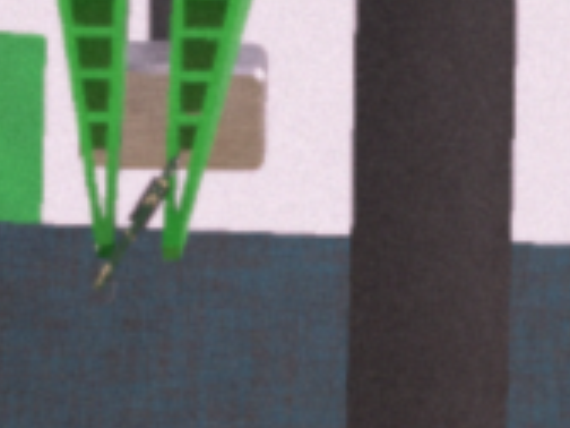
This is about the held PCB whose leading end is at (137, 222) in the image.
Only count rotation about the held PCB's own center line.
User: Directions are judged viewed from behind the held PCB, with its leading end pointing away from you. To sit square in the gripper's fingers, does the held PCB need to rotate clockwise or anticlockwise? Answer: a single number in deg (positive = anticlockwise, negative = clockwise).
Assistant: -30.1
